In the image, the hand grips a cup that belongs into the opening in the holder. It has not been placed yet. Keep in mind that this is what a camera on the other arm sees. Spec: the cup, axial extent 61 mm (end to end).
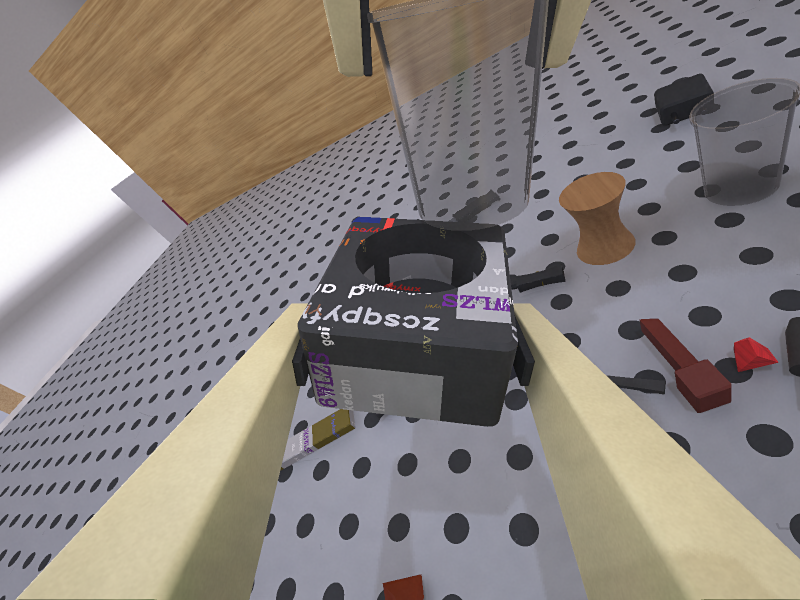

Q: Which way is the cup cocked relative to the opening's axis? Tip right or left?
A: right
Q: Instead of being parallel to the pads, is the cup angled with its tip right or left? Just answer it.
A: right
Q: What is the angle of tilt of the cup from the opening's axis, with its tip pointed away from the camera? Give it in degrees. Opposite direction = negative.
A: 1
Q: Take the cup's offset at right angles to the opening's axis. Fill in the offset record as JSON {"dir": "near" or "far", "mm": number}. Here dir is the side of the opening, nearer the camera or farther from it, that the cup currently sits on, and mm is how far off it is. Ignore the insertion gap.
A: {"dir": "far", "mm": 27.1}
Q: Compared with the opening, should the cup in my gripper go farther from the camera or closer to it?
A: It should go closer to the camera.
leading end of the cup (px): (472, 203)
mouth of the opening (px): (420, 253)
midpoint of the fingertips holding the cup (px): (452, 70)
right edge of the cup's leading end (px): (528, 196)
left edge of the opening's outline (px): (356, 250)
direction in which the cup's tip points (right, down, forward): [0.18, 0.77, 0.61]
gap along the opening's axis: 5.8 mm
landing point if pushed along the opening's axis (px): (470, 218)
